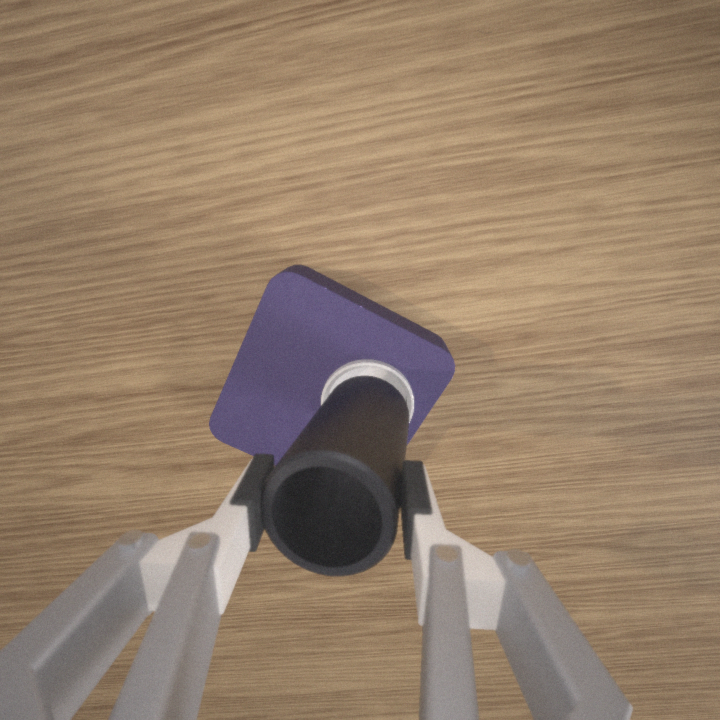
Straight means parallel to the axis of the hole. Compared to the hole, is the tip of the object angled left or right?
Right.
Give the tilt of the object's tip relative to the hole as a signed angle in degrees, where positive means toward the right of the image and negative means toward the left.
+7°
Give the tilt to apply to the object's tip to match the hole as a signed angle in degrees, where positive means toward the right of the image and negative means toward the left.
-7°
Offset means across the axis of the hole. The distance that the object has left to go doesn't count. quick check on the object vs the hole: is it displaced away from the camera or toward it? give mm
toward the camera, 1.6 mm
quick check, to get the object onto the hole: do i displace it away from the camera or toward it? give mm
away from the camera, 1.6 mm
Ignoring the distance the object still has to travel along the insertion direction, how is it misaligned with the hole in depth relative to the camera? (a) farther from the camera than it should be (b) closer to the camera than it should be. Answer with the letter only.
b
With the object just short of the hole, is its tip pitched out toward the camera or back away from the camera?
Back away from the camera
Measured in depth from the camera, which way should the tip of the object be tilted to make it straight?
Toward the camera
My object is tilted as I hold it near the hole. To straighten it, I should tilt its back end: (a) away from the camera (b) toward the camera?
a
